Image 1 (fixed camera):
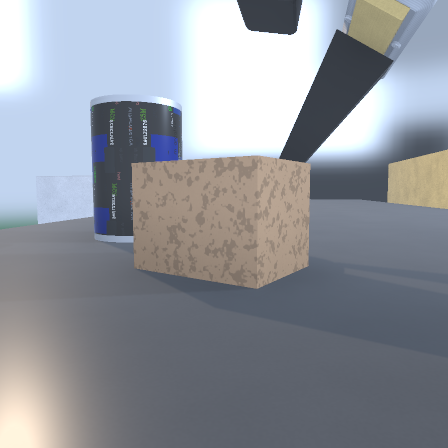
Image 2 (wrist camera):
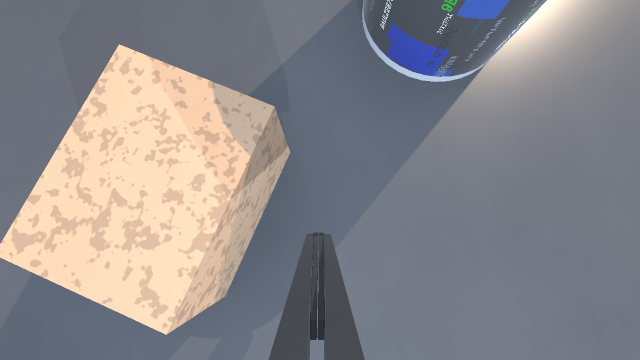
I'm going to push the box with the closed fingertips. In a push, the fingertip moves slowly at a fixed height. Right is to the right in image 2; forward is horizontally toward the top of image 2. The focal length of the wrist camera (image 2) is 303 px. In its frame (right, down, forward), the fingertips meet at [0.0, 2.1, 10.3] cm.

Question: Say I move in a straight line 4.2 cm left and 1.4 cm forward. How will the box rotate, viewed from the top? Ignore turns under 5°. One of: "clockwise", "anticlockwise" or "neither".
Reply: neither

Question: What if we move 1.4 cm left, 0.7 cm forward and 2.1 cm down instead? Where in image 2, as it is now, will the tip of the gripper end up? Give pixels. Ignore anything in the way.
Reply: [284, 221]

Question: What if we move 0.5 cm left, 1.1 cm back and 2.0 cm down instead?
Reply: [305, 269]
